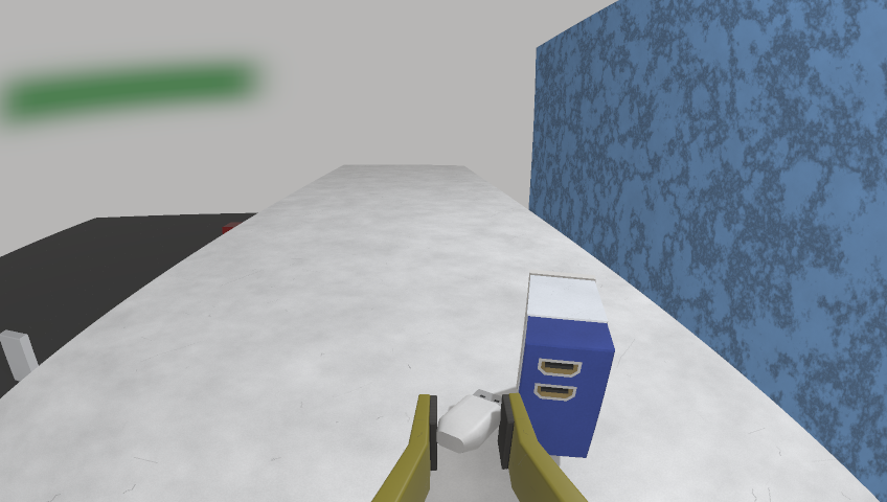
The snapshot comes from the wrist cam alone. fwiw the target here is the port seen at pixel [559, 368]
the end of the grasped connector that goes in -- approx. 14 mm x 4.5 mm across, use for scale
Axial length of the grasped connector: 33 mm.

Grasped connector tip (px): (494, 398)
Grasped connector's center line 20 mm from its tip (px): (468, 423)
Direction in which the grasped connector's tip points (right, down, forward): [0.55, -0.19, 0.81]
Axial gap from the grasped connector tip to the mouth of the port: 4.5 mm
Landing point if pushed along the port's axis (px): (495, 391)
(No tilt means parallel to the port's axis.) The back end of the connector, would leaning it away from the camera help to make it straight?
Yes
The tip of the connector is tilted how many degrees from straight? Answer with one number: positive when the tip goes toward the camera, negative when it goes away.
-3°
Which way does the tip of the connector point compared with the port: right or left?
Right
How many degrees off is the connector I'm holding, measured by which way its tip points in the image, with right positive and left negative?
20°
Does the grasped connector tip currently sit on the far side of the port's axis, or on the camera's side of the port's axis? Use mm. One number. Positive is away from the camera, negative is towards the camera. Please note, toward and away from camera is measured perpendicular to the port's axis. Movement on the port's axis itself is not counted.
+13.4
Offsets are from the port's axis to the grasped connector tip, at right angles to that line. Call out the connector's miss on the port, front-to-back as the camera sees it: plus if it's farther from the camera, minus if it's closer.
+13.4 mm
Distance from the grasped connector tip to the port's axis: 27.7 mm
